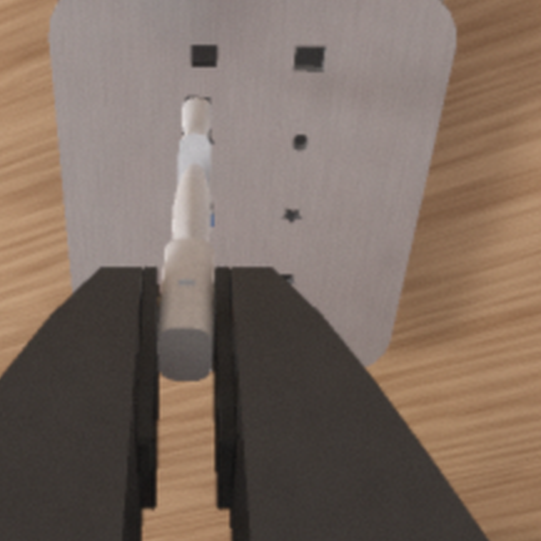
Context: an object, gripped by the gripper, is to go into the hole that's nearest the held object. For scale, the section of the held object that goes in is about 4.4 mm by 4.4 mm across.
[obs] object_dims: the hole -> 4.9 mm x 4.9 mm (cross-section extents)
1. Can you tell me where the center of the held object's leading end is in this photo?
(197, 107)

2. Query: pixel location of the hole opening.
(203, 56)

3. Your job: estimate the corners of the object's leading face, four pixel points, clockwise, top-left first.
(185, 95), (211, 96), (210, 119), (184, 119)

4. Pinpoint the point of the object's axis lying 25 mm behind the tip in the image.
(193, 182)

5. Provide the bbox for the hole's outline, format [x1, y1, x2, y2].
[190, 44, 218, 67]

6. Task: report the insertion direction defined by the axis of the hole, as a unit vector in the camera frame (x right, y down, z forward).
[0.03, -0.57, 0.82]

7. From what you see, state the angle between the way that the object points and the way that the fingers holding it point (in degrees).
18

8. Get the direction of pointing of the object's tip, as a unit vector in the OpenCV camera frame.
[0.03, -0.39, 0.92]

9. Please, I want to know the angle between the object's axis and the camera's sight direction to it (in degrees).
25

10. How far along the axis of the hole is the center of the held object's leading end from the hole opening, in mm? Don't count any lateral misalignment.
11.1 mm

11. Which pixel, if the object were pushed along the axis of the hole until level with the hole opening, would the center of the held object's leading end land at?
(199, 70)

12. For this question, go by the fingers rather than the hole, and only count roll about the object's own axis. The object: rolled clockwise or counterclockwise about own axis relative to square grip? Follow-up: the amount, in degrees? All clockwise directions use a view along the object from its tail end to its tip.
Unclear from this view: probably between 14° clockwise and 15° counterclockwise. A closer look or another angle would help.

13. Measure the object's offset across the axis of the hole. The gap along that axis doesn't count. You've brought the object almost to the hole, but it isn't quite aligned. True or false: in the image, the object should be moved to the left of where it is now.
False

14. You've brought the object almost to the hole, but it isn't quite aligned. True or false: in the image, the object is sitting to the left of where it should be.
True

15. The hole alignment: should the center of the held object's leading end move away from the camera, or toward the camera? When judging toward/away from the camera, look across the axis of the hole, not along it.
toward

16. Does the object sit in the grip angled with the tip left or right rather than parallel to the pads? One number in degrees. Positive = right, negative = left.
2

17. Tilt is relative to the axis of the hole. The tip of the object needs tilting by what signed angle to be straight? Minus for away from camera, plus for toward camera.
+12°

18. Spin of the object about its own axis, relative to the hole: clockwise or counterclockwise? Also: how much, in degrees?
Unclear from this view: somewhere between 20° clockwise and 9° counterclockwise. I'd look again from closer, or from another side.

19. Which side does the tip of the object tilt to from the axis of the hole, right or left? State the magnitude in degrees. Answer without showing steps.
0°

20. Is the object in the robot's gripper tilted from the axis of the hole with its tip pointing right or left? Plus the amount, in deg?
0°
